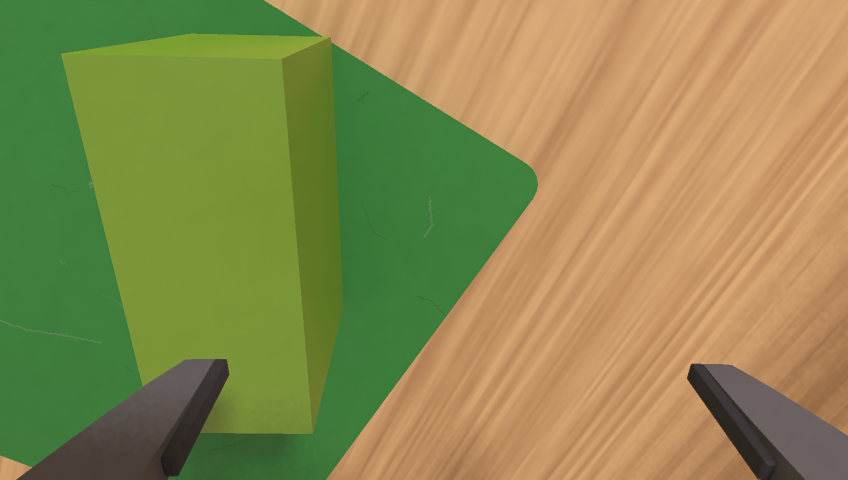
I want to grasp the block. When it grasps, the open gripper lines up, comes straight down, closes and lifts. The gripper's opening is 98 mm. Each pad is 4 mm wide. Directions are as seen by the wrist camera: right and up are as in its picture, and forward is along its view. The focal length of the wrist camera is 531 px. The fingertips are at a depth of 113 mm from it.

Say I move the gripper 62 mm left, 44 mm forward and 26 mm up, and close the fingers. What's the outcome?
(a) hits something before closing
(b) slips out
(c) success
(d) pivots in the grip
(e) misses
c

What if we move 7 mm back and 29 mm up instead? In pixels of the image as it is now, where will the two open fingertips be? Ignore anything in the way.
[213, 226] and [702, 232]

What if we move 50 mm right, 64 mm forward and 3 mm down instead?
[448, 330] and [741, 333]

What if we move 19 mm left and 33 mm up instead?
[138, 211] and [598, 217]

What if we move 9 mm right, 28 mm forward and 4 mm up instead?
[302, 326] and [670, 330]

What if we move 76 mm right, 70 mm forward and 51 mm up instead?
[525, 170] and [806, 175]

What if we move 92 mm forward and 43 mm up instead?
[316, 198] and [570, 202]

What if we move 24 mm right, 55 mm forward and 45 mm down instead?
[369, 466] and [677, 468]
